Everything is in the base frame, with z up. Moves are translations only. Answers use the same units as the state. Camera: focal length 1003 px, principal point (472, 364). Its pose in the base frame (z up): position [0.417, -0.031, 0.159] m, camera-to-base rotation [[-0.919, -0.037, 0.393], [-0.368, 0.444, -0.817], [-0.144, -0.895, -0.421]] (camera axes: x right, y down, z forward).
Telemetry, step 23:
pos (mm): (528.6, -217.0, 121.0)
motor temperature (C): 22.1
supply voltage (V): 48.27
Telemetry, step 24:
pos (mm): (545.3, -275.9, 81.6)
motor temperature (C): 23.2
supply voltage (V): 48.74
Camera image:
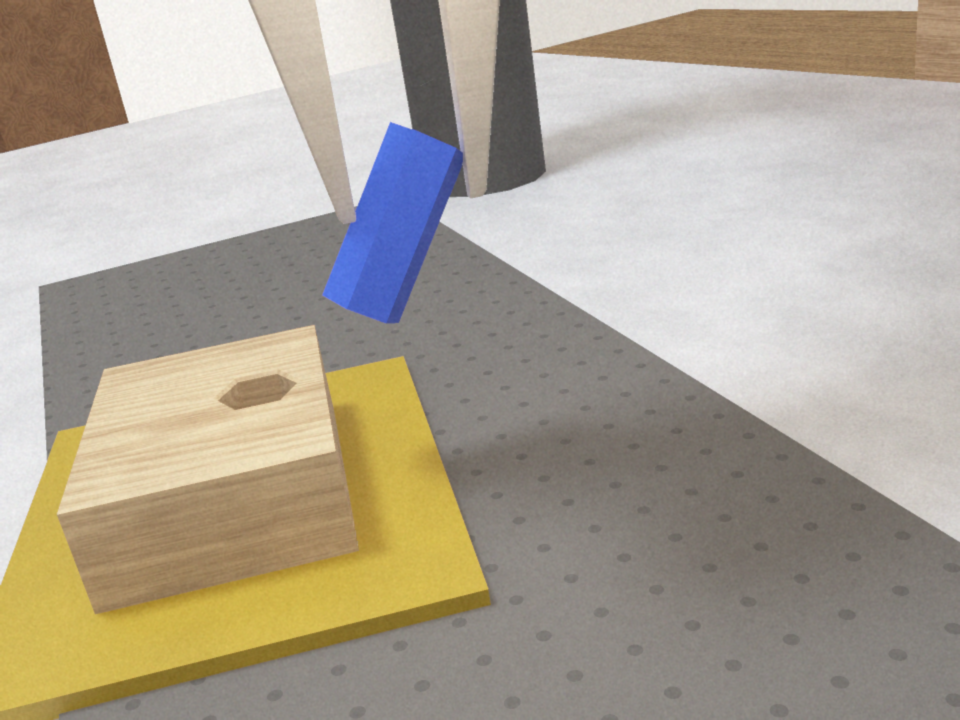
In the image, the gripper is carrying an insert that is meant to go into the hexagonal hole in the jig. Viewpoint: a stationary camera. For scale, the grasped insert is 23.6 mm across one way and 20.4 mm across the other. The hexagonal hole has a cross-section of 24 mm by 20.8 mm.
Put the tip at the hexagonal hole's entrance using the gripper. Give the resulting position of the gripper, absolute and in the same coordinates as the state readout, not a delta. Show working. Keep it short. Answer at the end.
Now at (545.3, -275.9, 81.6)
Move by (33.1, 13.0, -20.7)
x: 545.3 + 33.1 = 578.4
y: -275.9 + 13.0 = -262.9
z: 81.6 - 20.7 = 60.9
Answer: (578.4, -262.9, 60.9)
